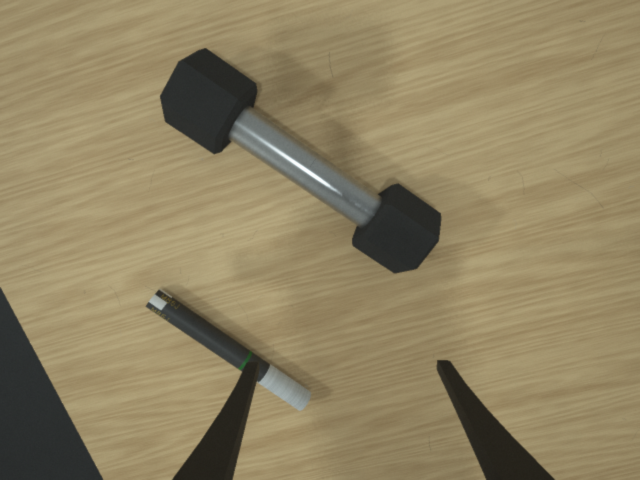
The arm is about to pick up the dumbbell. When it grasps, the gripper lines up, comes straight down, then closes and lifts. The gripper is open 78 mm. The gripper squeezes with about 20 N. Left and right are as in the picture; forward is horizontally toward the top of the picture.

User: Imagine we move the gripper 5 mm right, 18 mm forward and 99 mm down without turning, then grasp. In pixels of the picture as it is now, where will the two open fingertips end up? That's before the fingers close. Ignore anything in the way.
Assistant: (288, 258) and (405, 256)

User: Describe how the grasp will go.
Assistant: A finger hits the dumbbell on the way in.
